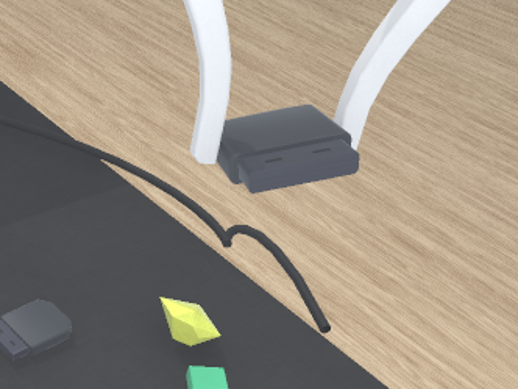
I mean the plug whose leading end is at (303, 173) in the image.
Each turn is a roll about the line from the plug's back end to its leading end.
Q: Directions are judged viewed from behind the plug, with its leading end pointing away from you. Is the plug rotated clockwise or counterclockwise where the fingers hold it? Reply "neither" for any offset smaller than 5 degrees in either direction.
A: clockwise
